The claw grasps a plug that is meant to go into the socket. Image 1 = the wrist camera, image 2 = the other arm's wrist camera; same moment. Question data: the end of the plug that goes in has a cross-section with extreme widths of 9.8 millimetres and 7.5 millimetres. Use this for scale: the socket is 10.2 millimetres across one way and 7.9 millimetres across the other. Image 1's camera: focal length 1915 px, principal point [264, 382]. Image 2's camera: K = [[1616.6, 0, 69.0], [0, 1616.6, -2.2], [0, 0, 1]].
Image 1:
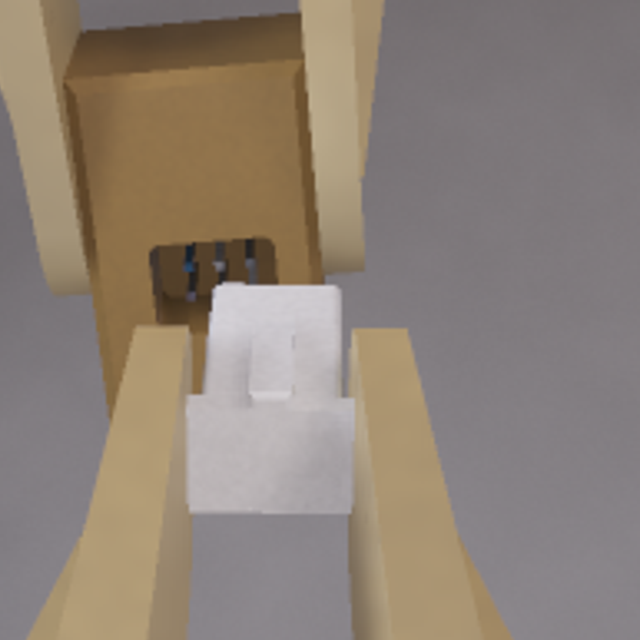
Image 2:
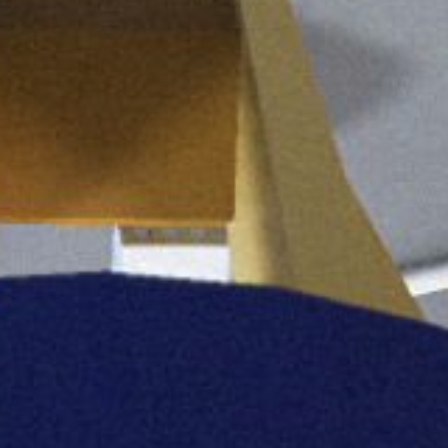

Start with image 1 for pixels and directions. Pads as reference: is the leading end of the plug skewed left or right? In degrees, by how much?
Right, 1°
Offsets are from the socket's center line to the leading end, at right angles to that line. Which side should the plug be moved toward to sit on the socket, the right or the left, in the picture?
left
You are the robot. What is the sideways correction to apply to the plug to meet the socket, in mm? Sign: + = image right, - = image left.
-5.0 mm
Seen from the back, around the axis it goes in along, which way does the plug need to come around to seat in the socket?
Counterclockwise
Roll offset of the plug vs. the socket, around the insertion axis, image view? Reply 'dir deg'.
cw 5
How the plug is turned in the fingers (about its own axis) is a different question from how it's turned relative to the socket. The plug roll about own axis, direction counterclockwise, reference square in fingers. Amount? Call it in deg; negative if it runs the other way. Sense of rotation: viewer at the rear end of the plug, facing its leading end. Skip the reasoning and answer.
0
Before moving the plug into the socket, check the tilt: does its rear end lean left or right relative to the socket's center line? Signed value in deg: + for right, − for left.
-1
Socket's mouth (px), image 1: [215, 287]
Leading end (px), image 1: [277, 327]
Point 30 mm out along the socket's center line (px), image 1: [203, 454]
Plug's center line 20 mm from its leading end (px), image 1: [270, 453]
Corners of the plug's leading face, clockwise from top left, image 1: [213, 282], [341, 283], [339, 371], [214, 369]
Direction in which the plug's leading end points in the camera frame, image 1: [0.03, -0.45, 0.89]
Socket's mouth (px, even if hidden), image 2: [118, 144]
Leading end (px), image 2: [173, 225]
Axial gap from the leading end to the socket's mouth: 7.8 mm
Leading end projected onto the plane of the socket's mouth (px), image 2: [175, 142]
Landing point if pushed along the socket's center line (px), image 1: [277, 289]
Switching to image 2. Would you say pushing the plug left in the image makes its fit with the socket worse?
No
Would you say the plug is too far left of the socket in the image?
No
